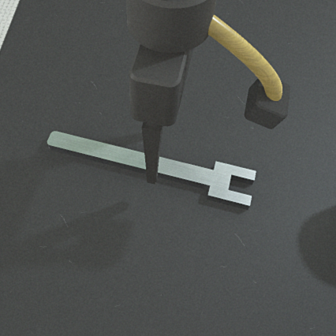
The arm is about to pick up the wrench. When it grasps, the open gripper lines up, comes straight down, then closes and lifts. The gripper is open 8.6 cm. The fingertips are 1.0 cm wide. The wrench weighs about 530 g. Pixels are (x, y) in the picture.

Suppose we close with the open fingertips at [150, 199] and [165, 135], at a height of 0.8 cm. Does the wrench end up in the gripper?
Yes.
